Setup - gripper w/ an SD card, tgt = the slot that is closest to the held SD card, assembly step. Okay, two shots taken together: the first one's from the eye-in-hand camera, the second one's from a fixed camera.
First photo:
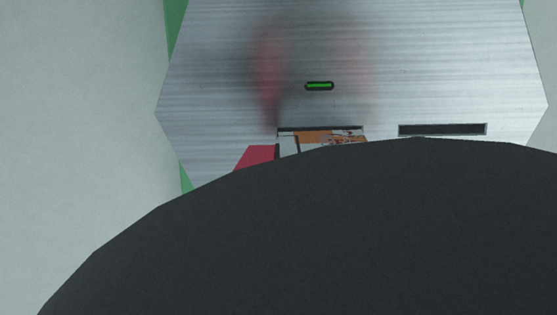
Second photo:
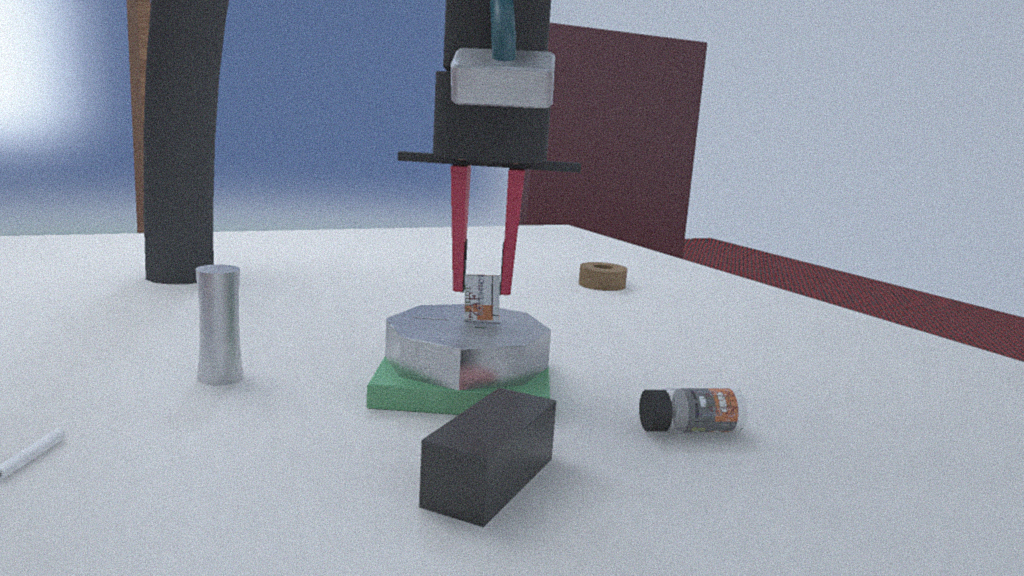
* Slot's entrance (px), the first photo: (319, 132)
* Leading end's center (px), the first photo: (319, 134)
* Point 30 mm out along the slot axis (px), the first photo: (325, 170)
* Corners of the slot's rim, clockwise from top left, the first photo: (276, 128), (362, 126), (361, 136), (277, 137)
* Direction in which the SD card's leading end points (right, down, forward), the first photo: [-0.02, -0.35, 0.94]
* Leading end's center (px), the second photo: (481, 319)
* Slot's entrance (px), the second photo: (481, 322)
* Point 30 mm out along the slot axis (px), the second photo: (484, 280)
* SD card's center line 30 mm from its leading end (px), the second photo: (482, 277)
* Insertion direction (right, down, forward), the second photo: [-0.06, 0.97, 0.23]
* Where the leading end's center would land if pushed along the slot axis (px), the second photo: (481, 322)
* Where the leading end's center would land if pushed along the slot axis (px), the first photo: (319, 132)

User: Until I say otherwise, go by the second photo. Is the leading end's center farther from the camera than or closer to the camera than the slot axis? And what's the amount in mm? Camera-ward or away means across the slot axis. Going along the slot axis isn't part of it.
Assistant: 0 mm
